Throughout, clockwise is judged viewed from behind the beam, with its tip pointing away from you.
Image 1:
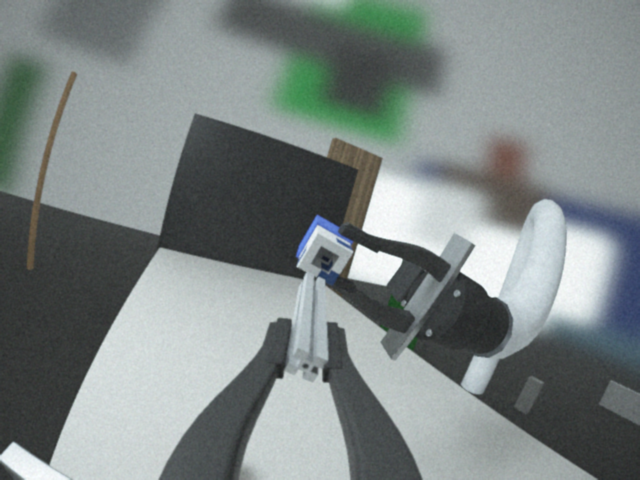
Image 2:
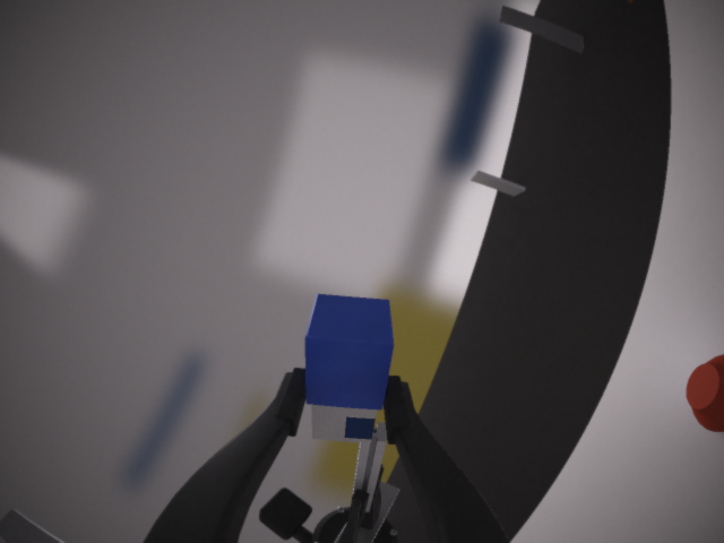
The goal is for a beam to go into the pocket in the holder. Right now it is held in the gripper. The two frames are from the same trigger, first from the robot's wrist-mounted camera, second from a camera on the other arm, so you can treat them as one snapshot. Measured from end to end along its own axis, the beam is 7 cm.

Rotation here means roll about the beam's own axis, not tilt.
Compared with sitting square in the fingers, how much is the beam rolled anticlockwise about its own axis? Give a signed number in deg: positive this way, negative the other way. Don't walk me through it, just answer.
-22.4

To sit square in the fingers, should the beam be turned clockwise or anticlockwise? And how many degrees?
22.4° anticlockwise
